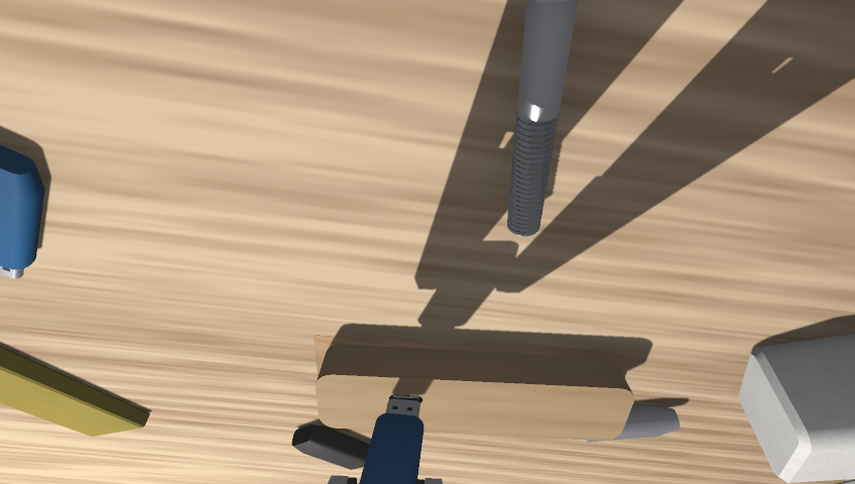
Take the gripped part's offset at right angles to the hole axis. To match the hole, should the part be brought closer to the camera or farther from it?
Farther

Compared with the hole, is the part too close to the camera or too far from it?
Too close

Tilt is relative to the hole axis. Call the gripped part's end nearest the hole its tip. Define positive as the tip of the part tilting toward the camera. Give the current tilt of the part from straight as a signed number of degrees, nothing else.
-7

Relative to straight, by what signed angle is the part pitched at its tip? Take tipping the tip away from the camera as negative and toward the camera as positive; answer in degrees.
-7°

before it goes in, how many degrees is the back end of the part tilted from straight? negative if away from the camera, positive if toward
+7°

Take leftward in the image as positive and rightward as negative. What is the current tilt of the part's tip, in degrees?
-5°

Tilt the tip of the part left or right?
Left
